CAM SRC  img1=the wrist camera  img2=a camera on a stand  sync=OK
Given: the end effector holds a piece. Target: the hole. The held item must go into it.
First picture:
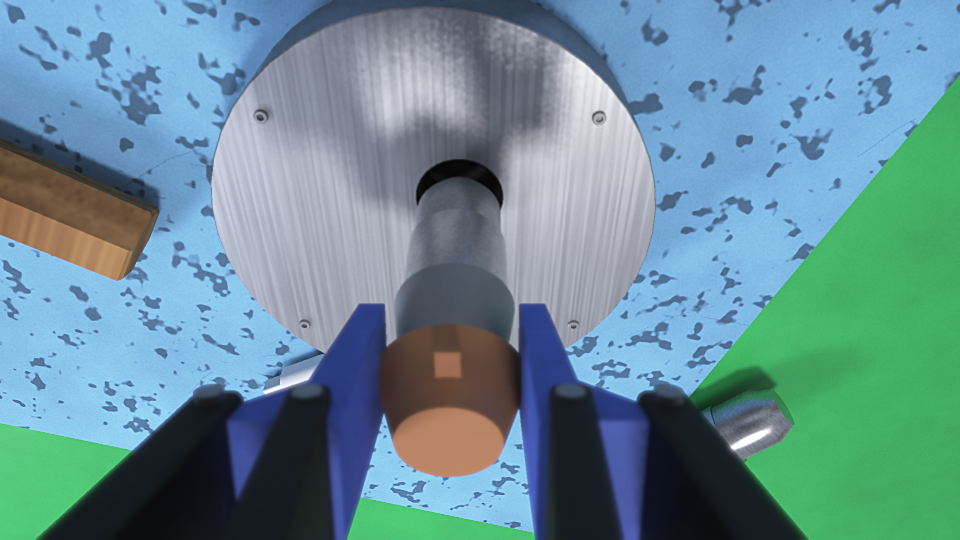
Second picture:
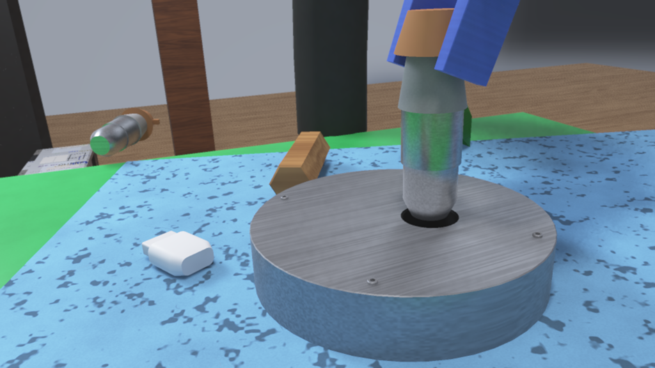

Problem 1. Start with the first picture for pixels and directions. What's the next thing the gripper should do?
It's lined up and straight, so push it straight in.
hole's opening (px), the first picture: (459, 197)
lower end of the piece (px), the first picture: (459, 200)
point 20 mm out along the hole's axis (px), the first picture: (458, 234)
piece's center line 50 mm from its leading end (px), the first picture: (454, 307)
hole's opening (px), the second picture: (429, 215)
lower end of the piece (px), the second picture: (429, 213)
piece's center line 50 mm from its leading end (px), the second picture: (432, 108)
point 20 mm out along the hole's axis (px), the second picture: (430, 176)
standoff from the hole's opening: 0.001 m
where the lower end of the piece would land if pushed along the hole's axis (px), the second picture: (429, 216)
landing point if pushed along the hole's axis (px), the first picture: (459, 198)
